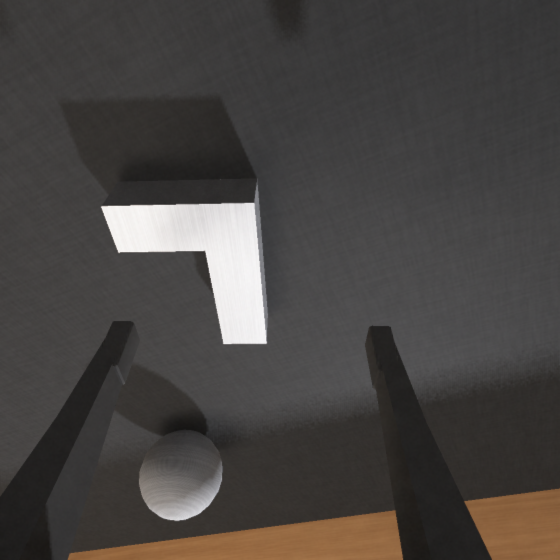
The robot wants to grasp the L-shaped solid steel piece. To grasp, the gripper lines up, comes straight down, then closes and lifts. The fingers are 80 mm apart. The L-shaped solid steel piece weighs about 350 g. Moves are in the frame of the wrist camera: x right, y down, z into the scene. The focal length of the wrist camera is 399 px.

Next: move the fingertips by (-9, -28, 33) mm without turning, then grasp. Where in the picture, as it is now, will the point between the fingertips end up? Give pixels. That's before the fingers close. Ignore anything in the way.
(235, 258)

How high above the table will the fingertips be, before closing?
10 mm

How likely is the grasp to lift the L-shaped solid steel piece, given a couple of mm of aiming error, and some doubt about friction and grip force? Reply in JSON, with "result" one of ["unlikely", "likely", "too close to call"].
{"result": "likely"}

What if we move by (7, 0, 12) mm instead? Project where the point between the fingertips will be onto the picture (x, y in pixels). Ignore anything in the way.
(273, 328)

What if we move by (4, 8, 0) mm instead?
(264, 355)

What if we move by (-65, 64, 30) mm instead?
(102, 475)

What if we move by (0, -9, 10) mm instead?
(253, 306)

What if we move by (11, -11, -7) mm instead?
(283, 303)

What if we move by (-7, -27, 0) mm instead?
(231, 255)
